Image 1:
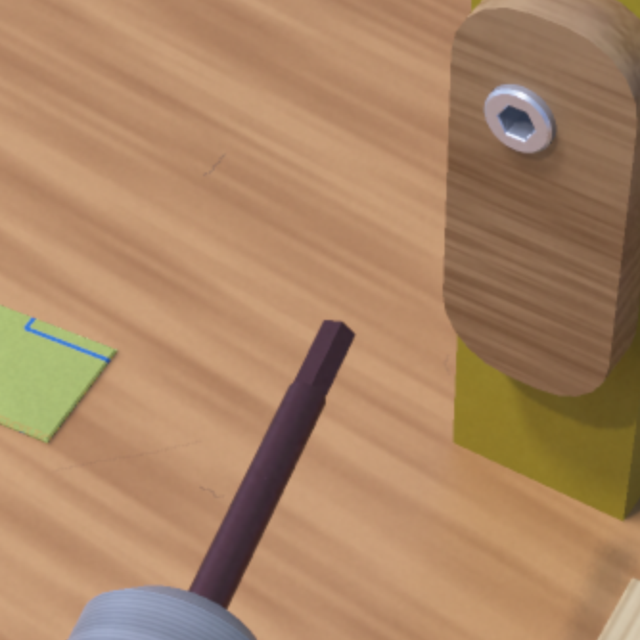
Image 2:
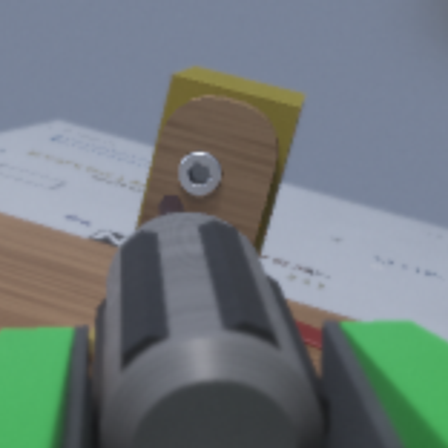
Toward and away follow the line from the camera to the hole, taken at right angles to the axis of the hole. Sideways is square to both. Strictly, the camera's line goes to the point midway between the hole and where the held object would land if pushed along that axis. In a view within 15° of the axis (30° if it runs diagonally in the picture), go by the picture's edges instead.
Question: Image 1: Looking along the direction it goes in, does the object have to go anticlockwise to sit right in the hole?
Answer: No
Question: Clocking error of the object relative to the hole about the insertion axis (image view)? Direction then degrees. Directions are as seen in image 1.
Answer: CCW 13.9 deg
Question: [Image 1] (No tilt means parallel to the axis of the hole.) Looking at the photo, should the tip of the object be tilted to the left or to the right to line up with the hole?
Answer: To the right.
